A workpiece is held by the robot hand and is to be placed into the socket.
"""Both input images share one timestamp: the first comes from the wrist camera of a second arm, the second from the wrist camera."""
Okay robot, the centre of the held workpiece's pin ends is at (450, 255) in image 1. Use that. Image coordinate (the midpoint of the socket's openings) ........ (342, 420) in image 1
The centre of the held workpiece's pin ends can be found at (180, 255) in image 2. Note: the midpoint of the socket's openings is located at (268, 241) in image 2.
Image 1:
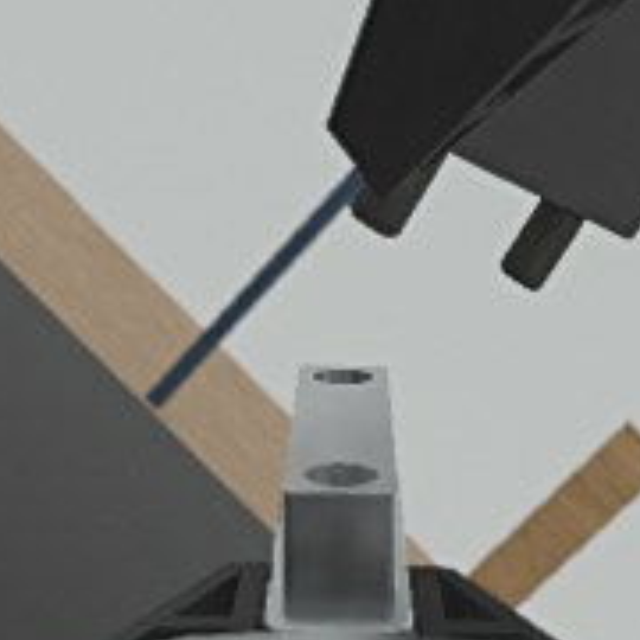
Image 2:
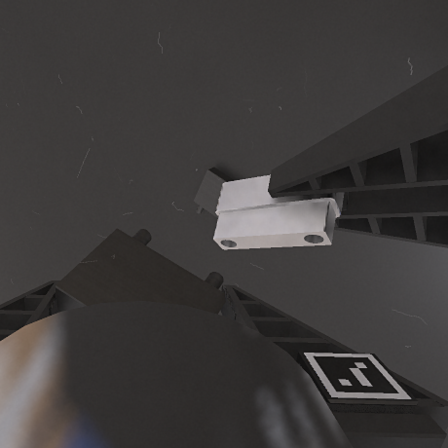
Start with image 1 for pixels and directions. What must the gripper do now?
Swing the workpiece's rear end 30° to the left, pivoting on its leading end. Turn it 40° anticlockwise, as seen from its rear end. Shift the workpiece 10.0 mm to the left and 27.8 mm nearer to the camera. Then slide it straight in.
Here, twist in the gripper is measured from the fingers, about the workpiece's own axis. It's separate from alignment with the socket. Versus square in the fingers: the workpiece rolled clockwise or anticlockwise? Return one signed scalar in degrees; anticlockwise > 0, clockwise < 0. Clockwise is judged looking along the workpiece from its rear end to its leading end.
-13
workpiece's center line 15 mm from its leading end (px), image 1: (530, 127)
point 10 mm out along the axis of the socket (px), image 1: (344, 310)
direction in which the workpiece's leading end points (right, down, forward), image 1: [-0.51, 0.78, 0.36]
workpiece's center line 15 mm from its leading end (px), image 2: (160, 279)
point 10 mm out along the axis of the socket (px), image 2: (263, 267)
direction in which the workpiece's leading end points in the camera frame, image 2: [0.51, -0.61, 0.61]
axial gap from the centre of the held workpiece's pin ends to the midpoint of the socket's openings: 10.0 mm
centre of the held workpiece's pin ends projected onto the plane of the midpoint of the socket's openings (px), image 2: (187, 231)
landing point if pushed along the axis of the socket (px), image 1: (445, 349)
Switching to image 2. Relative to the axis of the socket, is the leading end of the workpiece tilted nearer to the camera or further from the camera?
further
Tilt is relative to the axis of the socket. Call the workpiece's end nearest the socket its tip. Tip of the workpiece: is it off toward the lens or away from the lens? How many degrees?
Away from the lens, 26°
